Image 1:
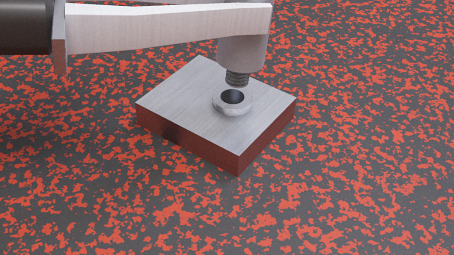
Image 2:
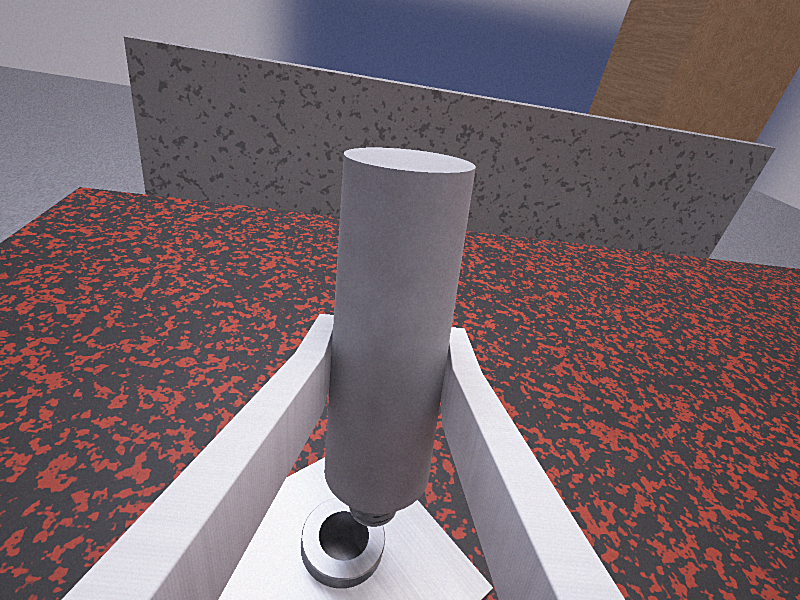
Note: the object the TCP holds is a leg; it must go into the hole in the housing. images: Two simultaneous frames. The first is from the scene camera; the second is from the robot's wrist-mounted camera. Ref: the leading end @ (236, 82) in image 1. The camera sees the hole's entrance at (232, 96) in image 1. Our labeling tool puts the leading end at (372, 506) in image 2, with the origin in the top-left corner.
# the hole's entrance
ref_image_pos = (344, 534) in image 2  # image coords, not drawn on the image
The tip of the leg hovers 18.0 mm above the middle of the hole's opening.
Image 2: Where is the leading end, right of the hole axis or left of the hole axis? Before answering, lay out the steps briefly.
Leading end at (372, 506), hole at (344, 534)
Gap along the axis ≈ 18.0 mm
Pushed straight in, it lands at (365, 537)
Its miss has a component of 21.6 px right
Scale that way ≈ 2.94 px/mm
Offset = 21.6 / 2.94 = 7.3 mm
Final answer: Right

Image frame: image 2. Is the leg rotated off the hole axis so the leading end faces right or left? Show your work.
Leading end at (372, 506)
50 mm back along its center line: (386, 378)
If it were straight, that would be at (399, 393)
The difference has a component of 15.7 px left
At about 3.79 px/mm, that's 15.7 / 3.79 = 4.1 mm
Its top leans asin(4.1 / 50) = 5° that way, so its leading end points right
Final answer: Right

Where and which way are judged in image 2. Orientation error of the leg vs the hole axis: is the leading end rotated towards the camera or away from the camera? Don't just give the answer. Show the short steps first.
If it were straight, the leg would be seen about 33° from end-on
It's seen about 39° from end-on
Its top leans 39 - 33 = 6° away from the camera, so its leading end points towards the camera
Final answer: Towards
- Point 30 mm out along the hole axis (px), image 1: (234, 61)
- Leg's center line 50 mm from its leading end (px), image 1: (247, 13)
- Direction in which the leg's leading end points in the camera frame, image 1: [-0.12, 0.80, 0.59]
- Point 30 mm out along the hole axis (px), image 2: (354, 480)
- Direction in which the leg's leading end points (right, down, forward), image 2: [-0.09, 0.89, 0.45]
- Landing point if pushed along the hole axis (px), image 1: (235, 103)

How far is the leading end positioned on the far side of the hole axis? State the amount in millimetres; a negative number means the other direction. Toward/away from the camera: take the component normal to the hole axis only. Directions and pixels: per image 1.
-7.1
